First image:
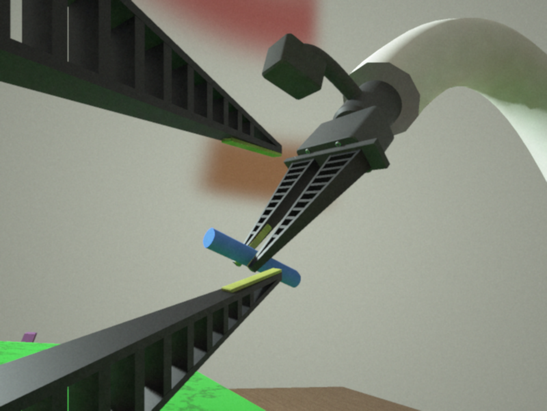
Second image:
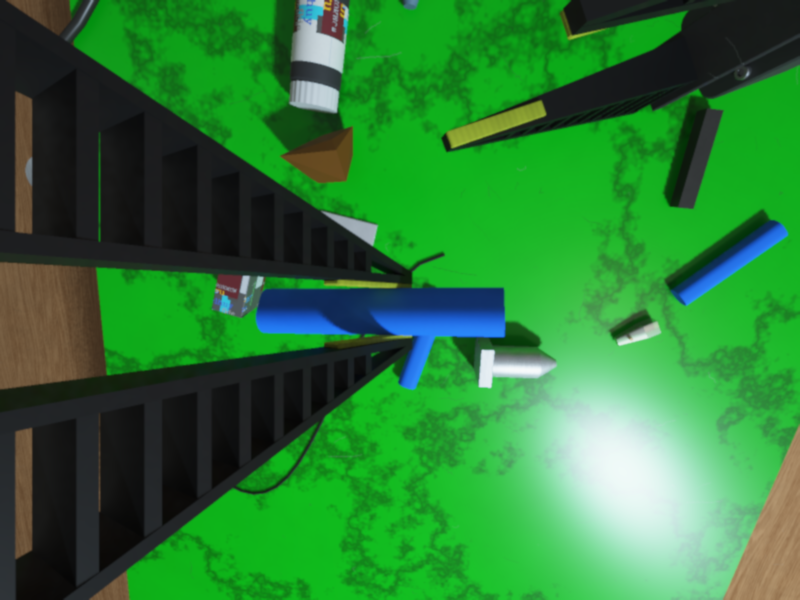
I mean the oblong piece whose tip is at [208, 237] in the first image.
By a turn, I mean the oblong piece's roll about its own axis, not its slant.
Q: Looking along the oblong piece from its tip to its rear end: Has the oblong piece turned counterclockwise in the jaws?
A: No
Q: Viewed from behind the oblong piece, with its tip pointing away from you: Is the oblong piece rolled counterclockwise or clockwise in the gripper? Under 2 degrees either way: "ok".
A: Counterclockwise
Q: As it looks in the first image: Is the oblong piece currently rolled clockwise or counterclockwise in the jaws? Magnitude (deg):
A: 26 degrees clockwise
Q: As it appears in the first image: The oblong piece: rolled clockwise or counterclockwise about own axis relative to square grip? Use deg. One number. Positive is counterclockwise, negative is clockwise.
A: -26
